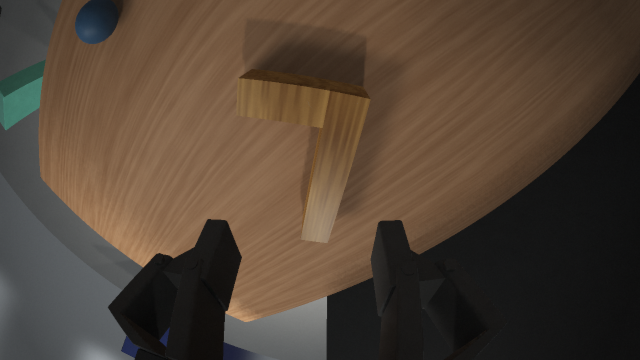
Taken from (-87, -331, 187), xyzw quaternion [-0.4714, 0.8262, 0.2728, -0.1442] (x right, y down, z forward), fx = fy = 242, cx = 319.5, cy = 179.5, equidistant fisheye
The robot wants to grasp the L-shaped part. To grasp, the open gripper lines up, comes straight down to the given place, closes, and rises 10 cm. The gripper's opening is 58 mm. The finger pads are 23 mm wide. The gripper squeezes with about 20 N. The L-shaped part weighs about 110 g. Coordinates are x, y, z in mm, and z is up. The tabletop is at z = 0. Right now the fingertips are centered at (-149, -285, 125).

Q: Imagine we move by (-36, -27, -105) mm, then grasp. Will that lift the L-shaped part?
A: No.
